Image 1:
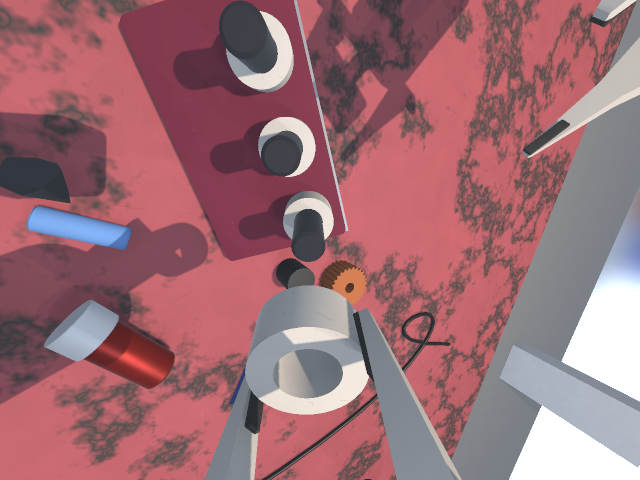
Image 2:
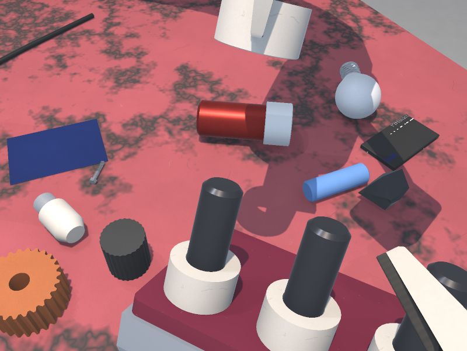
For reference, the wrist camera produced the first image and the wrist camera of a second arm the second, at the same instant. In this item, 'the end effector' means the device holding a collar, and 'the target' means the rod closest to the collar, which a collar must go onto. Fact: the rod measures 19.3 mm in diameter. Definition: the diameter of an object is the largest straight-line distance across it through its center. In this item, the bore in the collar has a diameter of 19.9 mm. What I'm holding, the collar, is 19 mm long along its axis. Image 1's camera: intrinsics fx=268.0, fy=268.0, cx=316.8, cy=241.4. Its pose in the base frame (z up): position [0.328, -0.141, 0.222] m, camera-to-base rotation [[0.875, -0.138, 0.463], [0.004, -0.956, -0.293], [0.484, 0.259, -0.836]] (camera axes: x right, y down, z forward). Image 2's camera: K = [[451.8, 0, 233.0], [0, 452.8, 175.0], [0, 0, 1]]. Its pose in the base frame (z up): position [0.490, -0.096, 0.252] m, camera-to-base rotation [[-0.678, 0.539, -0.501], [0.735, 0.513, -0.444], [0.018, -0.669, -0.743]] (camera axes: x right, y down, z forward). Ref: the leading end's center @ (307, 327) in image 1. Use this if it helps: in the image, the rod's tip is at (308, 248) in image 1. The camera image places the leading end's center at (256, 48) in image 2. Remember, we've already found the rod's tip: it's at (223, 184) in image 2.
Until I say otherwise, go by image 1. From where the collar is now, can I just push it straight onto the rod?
Yes. It's lined up and straight, so slide it straight on.
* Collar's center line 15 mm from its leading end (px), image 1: (307, 363)
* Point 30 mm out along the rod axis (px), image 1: (308, 278)
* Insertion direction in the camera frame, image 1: [-0.03, -0.42, 0.91]
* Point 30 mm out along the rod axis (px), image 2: (238, 121)
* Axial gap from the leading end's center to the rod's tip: 61.4 mm
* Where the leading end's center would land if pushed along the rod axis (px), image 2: (223, 184)
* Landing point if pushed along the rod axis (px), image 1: (308, 248)
